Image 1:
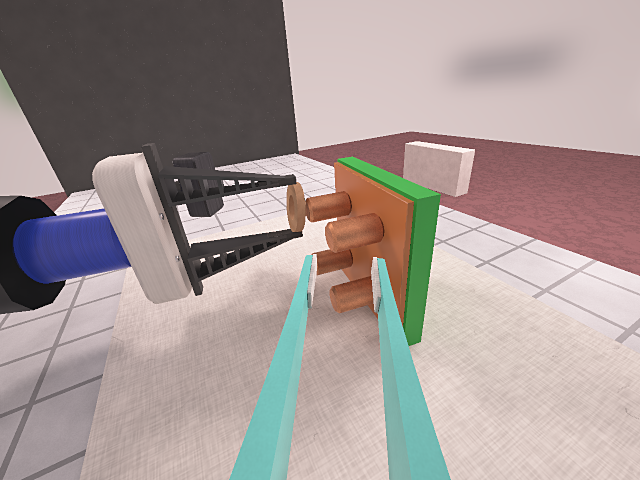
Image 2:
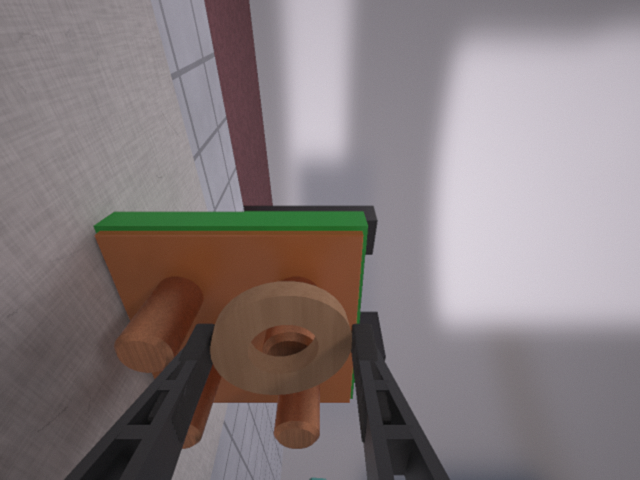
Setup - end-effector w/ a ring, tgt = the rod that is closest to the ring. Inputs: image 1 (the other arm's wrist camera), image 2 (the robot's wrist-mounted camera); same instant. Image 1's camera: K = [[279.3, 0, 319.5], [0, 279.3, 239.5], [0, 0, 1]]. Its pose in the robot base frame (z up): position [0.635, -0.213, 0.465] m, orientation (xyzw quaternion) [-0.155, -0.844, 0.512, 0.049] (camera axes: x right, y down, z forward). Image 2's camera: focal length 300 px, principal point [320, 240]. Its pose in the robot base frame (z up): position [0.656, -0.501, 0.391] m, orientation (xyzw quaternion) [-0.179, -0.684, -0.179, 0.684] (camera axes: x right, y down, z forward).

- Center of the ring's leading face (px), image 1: [299, 207]
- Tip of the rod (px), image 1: [307, 210]
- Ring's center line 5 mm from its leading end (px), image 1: [293, 207]
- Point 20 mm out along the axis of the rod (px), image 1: [282, 215]
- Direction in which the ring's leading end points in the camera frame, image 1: [0.95, -0.09, 0.31]
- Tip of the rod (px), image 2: [290, 357]
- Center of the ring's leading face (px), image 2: [283, 333]
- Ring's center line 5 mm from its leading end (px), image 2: [283, 346]
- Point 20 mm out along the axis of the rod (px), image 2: [284, 415]
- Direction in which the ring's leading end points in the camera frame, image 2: [-0.14, -0.49, 0.86]
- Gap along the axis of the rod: 3.0 mm
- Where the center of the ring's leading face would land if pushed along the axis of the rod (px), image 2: [284, 326]
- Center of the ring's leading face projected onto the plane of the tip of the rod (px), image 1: [302, 206]
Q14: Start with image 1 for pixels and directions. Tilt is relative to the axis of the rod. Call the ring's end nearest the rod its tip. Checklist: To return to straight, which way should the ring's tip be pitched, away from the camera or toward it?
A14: The tip should be pitched 3° toward the camera.
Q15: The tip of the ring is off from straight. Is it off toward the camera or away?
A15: away
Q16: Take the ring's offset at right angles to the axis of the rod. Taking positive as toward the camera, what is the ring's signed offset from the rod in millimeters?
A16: -14.0 mm
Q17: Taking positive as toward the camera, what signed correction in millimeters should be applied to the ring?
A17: +14.0 mm
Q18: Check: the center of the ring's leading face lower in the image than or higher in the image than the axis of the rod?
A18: Higher
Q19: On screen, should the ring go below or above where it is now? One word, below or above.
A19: below
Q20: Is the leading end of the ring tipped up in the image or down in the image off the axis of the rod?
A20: Down
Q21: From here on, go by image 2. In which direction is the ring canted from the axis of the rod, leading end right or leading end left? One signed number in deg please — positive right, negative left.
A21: -8
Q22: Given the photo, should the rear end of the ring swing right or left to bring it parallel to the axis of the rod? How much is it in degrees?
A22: 8° left
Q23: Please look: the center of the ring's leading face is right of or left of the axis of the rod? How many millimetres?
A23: 3.4 mm left
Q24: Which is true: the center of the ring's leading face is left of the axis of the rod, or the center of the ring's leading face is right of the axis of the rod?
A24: Left
